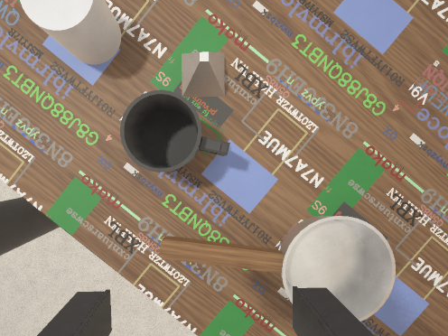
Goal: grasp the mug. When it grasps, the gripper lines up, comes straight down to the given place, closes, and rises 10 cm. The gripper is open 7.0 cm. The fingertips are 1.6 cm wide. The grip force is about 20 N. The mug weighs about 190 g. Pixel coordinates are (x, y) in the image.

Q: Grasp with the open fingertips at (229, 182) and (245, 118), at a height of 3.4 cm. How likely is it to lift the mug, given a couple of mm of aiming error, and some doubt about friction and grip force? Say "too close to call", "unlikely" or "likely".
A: unlikely
